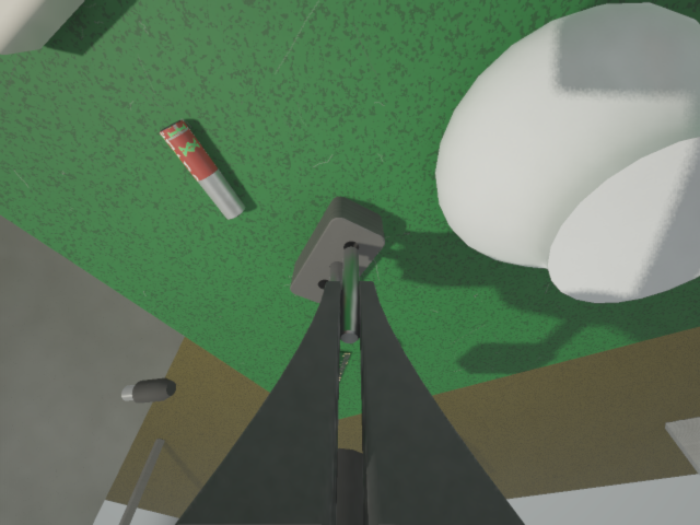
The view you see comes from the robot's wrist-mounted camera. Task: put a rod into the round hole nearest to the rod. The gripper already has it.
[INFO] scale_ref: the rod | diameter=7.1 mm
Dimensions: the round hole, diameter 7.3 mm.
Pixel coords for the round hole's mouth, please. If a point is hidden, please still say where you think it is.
(351, 247)

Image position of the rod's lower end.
(351, 252)

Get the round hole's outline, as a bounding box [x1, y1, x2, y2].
[343, 241, 358, 253]

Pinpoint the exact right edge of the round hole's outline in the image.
(359, 247)

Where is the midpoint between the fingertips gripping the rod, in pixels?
(349, 285)

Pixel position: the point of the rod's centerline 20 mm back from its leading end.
(350, 281)

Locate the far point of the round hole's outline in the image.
(351, 253)

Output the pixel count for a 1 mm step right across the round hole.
2.1

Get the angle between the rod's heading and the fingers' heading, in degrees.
1

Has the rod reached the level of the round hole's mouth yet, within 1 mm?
no

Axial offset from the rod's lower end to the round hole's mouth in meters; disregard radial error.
0.004 m

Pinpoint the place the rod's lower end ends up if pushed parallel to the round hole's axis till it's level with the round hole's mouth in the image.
(351, 247)

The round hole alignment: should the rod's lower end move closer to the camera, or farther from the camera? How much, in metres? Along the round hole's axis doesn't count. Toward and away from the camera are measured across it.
0.000 m

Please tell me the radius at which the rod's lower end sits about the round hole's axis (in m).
0.000
